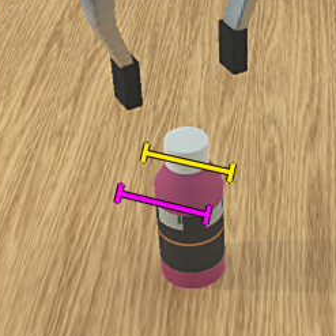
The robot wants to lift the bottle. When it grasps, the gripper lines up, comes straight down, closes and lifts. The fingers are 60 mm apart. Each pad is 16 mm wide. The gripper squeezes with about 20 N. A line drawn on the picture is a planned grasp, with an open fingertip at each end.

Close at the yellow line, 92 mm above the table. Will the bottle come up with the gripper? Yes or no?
Yes
